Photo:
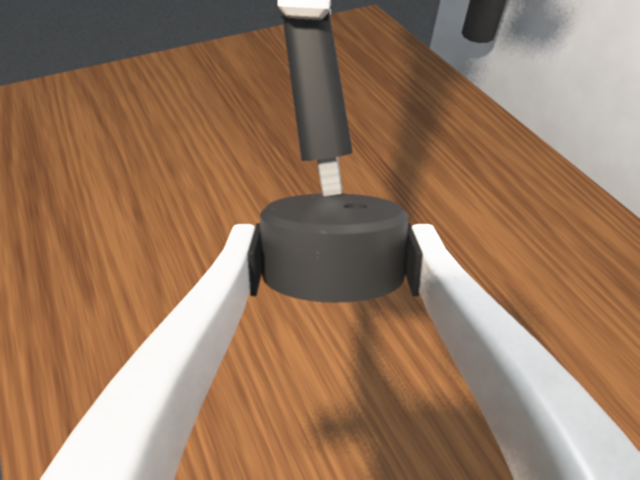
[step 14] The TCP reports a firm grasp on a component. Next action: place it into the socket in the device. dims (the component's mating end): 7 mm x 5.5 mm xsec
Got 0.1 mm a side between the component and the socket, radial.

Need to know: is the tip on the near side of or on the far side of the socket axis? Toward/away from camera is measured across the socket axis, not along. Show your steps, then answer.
Tip at [332, 193], socket at [355, 206]
Gap along the axis ≈ 0.7 mm
Pushed straight in, it lands at [332, 195]
Its miss has a component of 10.6 px to the far side
Scale that way ≈ 0.68 px/mm
Offset = 10.6 / 0.68 = 15.6 mm
Answer: far side
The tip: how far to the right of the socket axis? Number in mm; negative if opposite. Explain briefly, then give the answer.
Tip at [332, 193], socket at [355, 206]
Gap along the axis ≈ 0.7 mm
Pushed straight in, it lands at [332, 195]
Its miss has a component of 22.8 px left
Scale that way ≈ 3.12 px/mm
Offset = 22.8 / 3.12 = 7.3 mm
Answer: -7.3
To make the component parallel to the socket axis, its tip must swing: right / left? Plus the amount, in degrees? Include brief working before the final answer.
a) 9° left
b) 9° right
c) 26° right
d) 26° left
Tip at [332, 193]
50 mm back along its center line: [308, 34]
If it were straight, that would be at [334, 32]
The difference has a component of 25.7 px left
At about 3.28 px/mm, that's 25.7 / 3.28 = 7.8 mm
Its tail end leans asin(7.8 / 50) = 9° that way, so its tip points right
Answer: a
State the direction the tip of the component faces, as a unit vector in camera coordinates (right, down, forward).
[0.15, 0.94, 0.30]
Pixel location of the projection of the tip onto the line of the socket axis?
[355, 204]
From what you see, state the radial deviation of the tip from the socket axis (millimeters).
17.2 mm
